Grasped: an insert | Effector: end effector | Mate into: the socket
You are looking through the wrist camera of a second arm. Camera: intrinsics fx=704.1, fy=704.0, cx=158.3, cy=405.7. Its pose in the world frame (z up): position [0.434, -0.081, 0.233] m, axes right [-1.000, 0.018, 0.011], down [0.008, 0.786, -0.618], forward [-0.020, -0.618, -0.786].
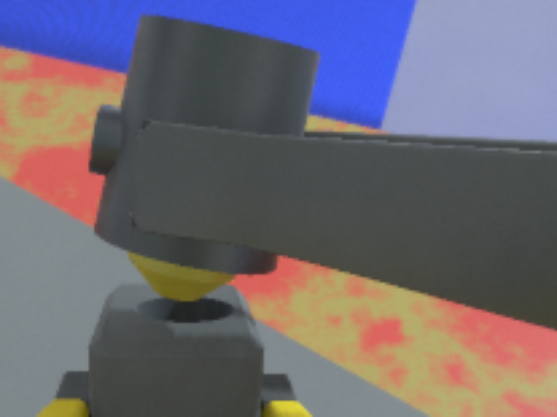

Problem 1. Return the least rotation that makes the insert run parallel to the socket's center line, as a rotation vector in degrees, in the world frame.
[3, 10, 5]

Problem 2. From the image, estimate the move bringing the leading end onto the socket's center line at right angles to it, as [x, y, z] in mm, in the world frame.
[-2.7, -13.8, -7.6]

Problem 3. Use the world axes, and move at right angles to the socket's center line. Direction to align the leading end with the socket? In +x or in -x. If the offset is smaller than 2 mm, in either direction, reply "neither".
-x

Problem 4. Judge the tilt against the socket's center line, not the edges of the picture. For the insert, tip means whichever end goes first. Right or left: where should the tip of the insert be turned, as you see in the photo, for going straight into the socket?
right

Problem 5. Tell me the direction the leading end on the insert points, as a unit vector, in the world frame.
[0.19, 0.43, -0.88]

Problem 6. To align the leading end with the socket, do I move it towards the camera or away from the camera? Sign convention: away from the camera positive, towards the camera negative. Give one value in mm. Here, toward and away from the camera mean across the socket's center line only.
15.9

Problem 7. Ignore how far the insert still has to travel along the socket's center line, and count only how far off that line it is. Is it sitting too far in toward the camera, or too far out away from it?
Too far in toward the camera
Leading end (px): (175, 293)
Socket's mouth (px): (185, 308)
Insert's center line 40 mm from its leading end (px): (226, 52)
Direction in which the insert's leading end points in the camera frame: [-0.19, 0.89, 0.42]
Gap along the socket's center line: 7.1 mm
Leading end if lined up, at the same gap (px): (185, 274)
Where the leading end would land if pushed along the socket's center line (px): (175, 330)
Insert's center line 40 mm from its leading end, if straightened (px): (178, 47)
